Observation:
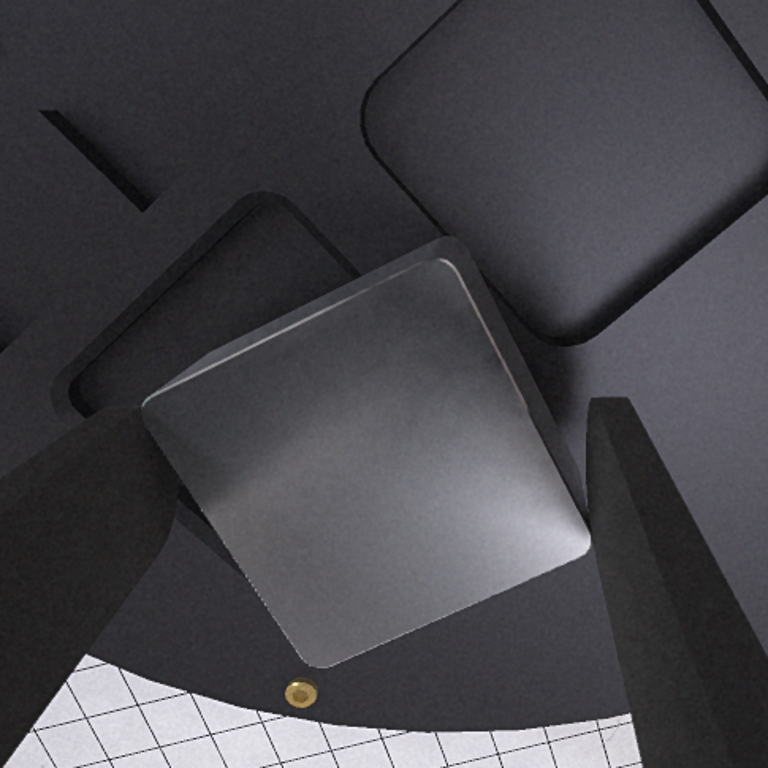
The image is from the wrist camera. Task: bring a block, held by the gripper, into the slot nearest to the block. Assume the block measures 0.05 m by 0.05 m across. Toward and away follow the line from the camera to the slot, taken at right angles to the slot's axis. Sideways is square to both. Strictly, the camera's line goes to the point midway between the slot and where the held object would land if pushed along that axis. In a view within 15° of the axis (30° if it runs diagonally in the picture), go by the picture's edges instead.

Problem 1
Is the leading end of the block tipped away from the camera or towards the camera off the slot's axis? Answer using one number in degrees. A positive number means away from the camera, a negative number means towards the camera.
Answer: 1
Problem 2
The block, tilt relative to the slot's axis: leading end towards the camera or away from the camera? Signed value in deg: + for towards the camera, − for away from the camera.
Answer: -1
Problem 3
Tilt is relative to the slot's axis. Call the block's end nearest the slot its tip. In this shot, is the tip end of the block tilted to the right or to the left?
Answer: It's tilted to the right.
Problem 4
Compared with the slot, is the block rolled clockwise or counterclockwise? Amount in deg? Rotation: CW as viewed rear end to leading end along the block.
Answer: Clockwise, 15°
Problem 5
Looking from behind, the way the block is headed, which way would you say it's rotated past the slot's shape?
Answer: Clockwise.
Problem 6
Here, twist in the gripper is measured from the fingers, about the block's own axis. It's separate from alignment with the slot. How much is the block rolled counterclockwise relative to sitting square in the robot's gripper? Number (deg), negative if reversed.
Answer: 25
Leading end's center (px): (395, 424)
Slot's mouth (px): (272, 410)
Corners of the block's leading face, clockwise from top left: (192, 360), (457, 228), (586, 484), (341, 594)
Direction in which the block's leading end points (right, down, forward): [-0.02, -0.31, 0.95]
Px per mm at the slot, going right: 6.0
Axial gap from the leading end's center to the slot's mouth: 1.4 mm
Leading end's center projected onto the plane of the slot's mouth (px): (396, 421)
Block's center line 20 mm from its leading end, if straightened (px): (381, 473)
